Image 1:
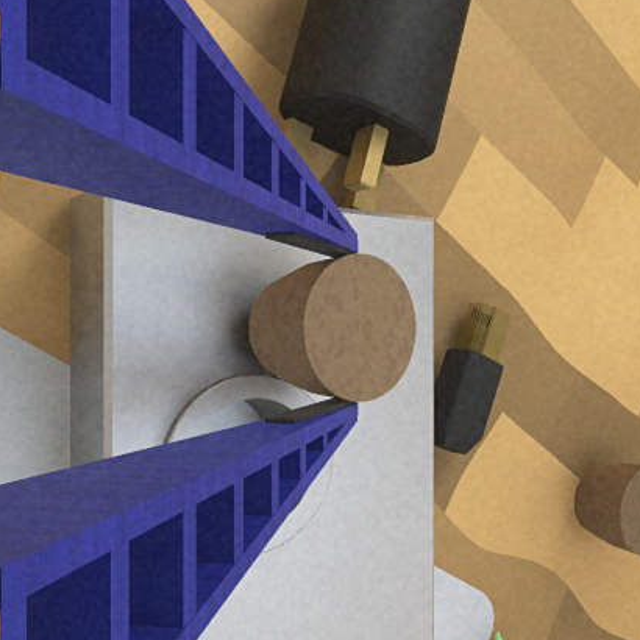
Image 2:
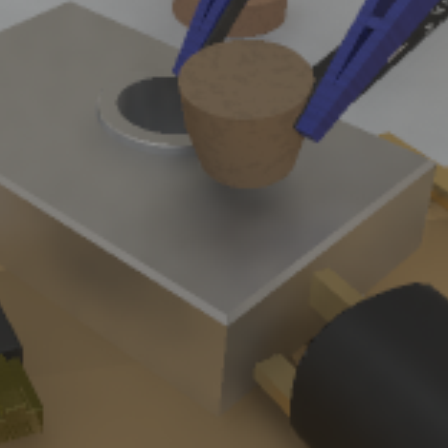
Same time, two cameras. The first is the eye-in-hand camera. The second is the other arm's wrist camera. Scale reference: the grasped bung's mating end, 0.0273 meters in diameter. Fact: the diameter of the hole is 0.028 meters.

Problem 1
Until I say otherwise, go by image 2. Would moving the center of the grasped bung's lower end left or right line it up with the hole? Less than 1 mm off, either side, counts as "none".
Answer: Left

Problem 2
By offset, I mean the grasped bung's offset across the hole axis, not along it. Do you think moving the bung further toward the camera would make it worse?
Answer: Yes

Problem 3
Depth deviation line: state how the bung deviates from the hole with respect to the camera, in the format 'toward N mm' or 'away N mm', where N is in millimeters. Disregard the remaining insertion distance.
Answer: toward 23.2 mm

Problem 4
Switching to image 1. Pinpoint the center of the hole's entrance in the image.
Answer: [254, 464]

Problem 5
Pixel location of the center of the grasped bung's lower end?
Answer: [292, 327]

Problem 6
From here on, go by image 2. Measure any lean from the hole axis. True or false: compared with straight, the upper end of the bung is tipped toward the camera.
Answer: True

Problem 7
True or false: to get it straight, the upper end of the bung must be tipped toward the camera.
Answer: False

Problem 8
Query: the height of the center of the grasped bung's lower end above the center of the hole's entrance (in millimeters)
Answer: 1.9

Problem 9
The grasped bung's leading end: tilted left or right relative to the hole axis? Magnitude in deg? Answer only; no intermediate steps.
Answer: 6° right

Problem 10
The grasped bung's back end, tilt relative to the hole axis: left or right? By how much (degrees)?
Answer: 6° left

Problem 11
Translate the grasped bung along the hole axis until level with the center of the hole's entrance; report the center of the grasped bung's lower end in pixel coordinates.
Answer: [246, 163]

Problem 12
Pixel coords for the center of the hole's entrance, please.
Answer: [172, 104]

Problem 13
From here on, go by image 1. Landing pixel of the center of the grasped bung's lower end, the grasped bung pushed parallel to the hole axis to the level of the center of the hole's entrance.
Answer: [288, 327]

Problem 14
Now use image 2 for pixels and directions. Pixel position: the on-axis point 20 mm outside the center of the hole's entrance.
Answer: [176, 34]

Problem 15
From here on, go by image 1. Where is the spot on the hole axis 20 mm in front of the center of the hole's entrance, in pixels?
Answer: [300, 478]

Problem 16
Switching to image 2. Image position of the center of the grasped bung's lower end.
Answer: [247, 156]

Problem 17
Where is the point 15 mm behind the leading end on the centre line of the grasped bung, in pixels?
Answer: [245, 105]

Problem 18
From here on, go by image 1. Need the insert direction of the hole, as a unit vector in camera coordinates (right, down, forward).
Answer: [-0.63, 0.00, 0.78]

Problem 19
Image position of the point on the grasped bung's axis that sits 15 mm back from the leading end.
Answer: [337, 327]
